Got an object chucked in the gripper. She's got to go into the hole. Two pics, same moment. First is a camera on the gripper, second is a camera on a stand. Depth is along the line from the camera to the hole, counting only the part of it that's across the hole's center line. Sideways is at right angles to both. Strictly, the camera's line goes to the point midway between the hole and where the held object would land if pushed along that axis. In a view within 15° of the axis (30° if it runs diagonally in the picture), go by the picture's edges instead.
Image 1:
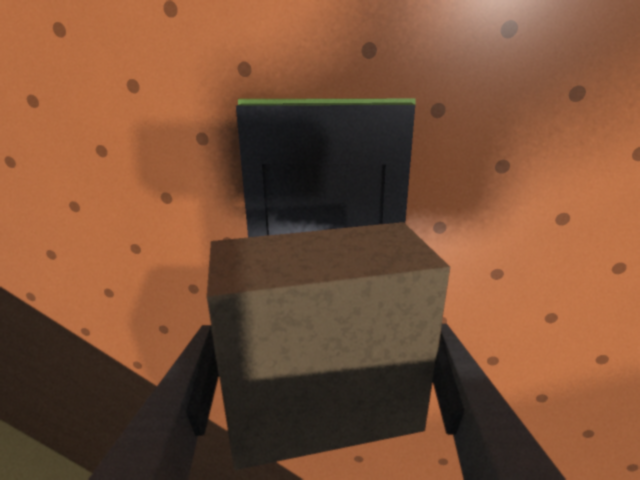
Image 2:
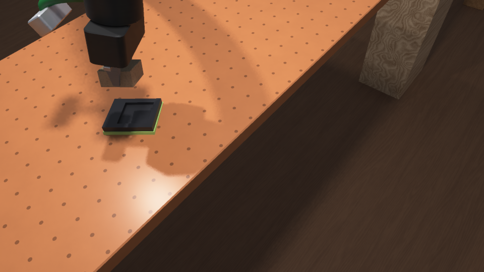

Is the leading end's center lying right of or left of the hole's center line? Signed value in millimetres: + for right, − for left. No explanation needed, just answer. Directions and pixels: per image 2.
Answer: 0.2

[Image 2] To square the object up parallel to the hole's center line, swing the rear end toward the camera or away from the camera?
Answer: toward

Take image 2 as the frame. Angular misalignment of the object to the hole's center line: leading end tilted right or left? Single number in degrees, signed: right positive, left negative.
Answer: -9

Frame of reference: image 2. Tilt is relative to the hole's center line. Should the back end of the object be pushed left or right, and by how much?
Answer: Left, 9°
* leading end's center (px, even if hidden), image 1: (313, 310)
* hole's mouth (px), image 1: (323, 222)
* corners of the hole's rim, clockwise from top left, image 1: (261, 163), (385, 164), (379, 274), (269, 272)
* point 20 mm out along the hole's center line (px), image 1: (320, 241)
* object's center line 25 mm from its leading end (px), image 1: (335, 376)
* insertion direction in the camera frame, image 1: [0.06, -0.41, 0.91]
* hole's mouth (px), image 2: (135, 112)
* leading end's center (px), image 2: (123, 80)
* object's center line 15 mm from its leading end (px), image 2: (121, 71)
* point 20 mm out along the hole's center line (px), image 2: (132, 103)
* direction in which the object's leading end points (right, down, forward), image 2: [0.02, 0.84, 0.54]
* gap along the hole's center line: 67.0 mm
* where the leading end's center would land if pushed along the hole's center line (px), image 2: (136, 112)
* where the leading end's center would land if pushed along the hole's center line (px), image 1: (324, 221)

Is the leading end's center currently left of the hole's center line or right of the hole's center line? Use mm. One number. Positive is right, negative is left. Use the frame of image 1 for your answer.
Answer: 0.5
